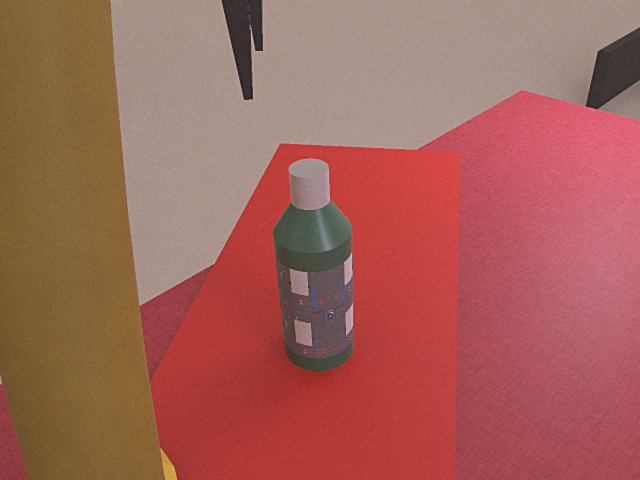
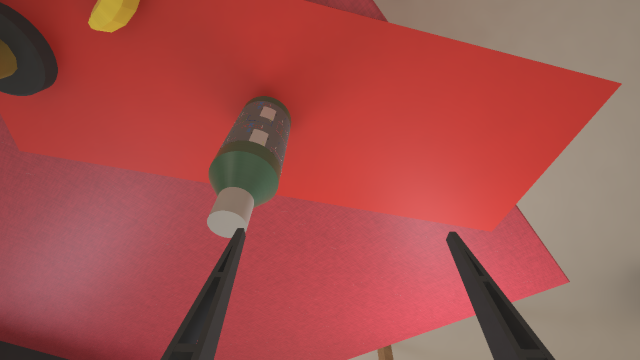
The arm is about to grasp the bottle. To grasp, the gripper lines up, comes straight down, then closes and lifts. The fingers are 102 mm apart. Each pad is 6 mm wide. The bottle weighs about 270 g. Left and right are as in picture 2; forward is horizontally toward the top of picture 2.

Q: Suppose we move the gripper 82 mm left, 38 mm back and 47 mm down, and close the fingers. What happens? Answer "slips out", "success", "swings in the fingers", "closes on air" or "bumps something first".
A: success
